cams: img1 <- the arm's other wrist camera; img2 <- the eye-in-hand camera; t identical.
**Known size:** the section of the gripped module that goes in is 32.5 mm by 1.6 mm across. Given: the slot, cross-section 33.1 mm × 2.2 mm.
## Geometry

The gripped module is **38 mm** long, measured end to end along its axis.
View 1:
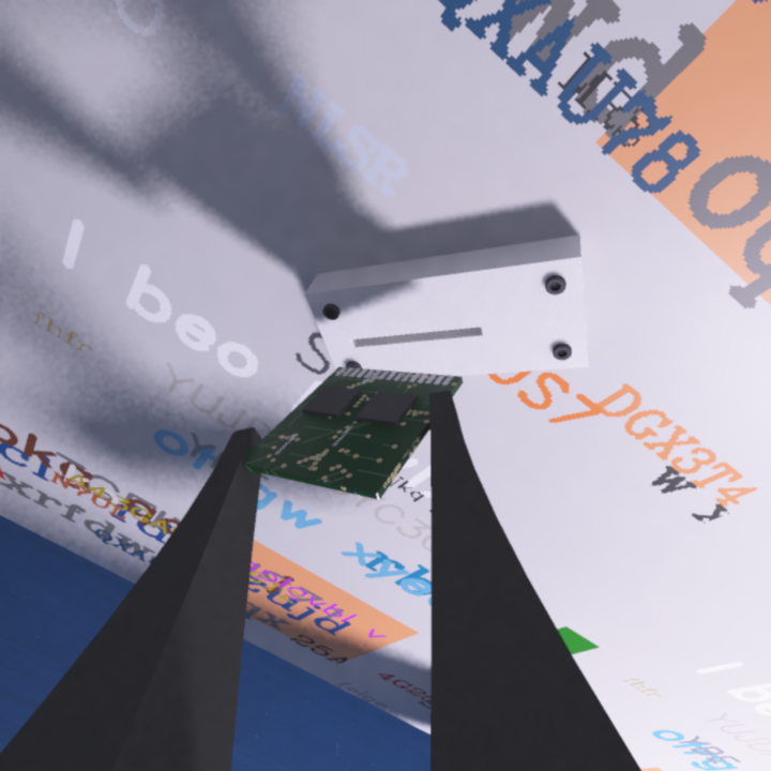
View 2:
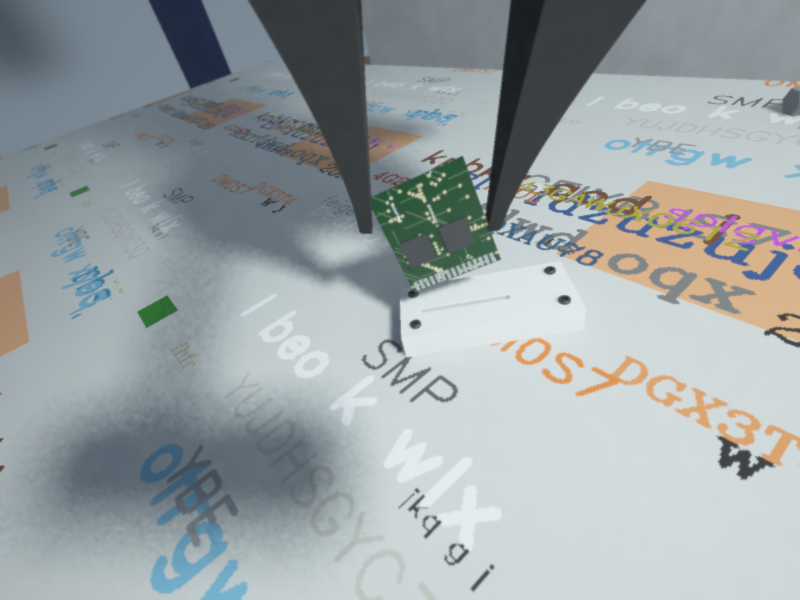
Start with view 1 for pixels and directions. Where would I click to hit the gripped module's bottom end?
(397, 373)
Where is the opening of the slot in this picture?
(414, 337)
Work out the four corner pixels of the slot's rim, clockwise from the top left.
(351, 340), (480, 327), (482, 335), (354, 346)
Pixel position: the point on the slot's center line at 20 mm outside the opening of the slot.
(396, 390)
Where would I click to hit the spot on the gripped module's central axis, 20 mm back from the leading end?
(352, 424)
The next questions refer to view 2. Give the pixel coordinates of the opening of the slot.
(464, 303)
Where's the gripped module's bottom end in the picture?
(456, 275)
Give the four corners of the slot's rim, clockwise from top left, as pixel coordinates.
(420, 309), (508, 294), (509, 298), (420, 312)
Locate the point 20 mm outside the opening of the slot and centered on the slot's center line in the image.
(458, 259)
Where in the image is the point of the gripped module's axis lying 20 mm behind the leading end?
(435, 226)
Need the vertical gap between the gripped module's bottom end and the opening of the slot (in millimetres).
13.5
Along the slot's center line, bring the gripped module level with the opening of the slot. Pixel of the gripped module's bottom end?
(460, 304)
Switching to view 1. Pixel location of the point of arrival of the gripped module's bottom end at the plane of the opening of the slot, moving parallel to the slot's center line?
(409, 339)
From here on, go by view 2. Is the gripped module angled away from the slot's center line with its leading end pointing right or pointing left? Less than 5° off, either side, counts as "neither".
Right
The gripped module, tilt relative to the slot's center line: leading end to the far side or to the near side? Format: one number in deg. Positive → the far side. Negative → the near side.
-7.9
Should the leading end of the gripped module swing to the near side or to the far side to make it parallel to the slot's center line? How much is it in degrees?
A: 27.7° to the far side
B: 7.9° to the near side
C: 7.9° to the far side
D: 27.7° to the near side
C
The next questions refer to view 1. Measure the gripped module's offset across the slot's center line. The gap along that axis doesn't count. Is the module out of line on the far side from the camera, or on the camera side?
On the far side from the camera, 1.0 mm.
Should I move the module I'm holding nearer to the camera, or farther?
I should move it nearer.
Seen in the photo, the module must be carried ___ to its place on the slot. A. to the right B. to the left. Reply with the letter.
A
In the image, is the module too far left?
Yes
